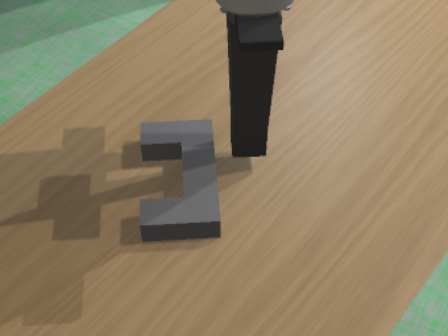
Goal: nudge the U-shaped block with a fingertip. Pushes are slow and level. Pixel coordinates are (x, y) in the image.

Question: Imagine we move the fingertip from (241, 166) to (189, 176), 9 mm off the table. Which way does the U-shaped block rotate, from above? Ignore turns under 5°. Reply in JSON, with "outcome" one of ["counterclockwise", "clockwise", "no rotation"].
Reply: {"outcome": "no rotation"}
